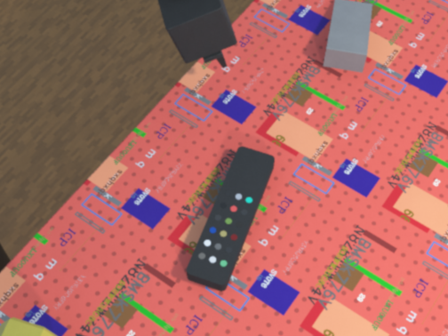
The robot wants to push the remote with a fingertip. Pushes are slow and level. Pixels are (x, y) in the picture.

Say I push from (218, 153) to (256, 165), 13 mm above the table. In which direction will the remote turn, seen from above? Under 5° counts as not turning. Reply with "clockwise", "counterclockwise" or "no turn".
clockwise
